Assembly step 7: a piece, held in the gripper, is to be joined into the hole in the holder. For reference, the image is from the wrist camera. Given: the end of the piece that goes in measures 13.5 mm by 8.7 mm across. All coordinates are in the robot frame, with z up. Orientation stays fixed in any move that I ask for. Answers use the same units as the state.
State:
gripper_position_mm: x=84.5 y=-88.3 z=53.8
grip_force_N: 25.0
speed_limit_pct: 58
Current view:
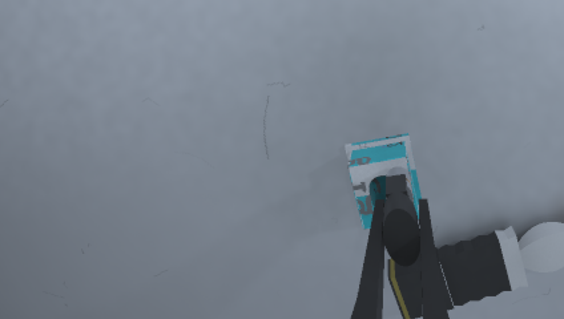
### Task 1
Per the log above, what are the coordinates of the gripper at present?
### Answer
x=84.5 y=-88.3 z=53.8
